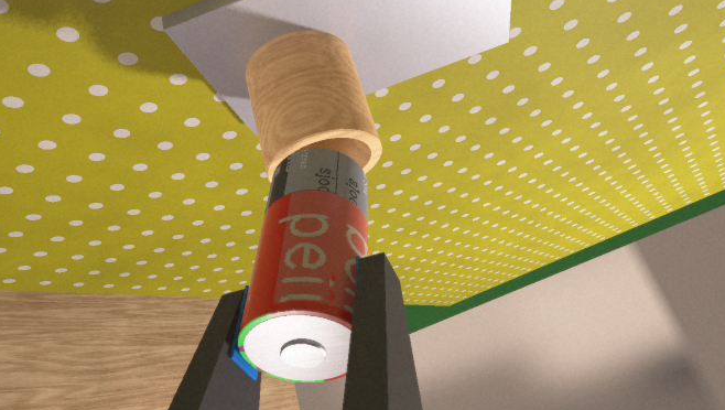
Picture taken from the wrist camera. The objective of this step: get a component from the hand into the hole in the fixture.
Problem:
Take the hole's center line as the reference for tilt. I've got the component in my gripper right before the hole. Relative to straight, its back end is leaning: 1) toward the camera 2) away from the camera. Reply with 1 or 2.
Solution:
1
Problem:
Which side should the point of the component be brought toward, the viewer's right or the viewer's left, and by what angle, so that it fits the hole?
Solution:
The viewer's left, 13.0°
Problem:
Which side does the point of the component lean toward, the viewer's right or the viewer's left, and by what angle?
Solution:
The viewer's right, 13.0°
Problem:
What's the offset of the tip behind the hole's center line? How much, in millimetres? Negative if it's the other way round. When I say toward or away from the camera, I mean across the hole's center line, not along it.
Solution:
-9.9
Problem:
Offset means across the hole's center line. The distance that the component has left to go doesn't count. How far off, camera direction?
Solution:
9.9 mm too close to the camera.
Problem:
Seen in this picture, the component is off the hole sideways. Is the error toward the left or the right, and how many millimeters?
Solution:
Toward the left, 3.1 mm
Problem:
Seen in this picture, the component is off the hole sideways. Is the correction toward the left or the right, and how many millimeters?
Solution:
Toward the right, 3.1 mm
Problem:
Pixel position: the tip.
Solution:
(320, 185)
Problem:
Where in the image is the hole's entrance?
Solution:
(325, 164)
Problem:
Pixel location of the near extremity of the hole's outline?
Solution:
(319, 140)
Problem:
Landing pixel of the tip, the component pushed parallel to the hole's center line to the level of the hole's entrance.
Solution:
(311, 151)
